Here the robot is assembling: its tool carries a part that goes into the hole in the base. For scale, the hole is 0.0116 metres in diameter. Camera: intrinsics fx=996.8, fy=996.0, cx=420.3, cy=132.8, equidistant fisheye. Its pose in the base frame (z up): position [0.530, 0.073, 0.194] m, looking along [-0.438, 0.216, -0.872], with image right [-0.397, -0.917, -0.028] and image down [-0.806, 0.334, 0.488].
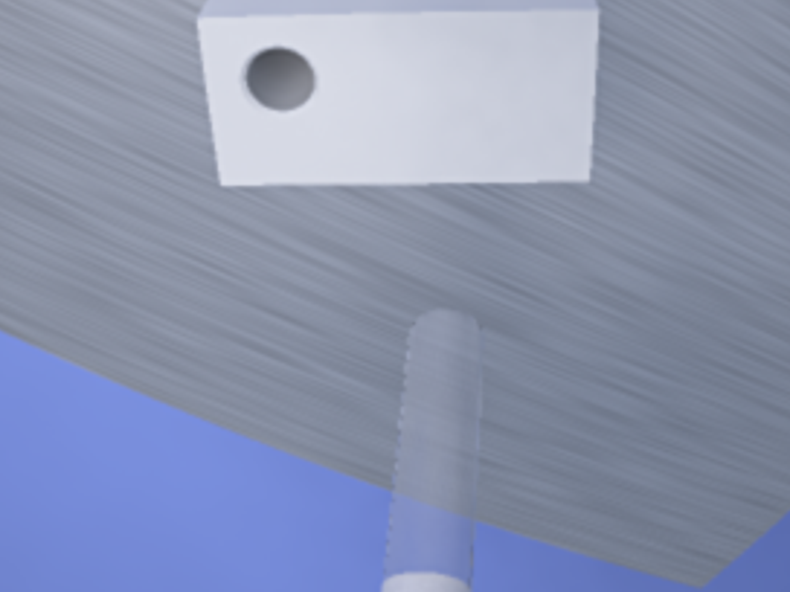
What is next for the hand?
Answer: Swing the part's back end 11° nearer to the camera, pivoting on its leading end. Shift the part 31.1 mm to the left and 20.2 mm nearer to the camera. Then guide it straight in.
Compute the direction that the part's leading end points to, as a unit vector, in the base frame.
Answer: [0.16, -0.12, -0.98]
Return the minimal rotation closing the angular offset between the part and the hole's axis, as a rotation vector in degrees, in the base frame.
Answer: [7, 9, 0]
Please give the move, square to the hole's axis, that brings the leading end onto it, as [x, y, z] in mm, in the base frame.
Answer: [33.7, 15.5, 0.0]
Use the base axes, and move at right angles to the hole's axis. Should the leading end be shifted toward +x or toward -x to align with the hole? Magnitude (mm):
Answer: +x, 33.7 mm
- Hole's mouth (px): (279, 82)
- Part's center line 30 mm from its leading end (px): (433, 509)
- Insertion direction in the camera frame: [0.03, -0.49, 0.87]
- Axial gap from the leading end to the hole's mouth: 31.4 mm
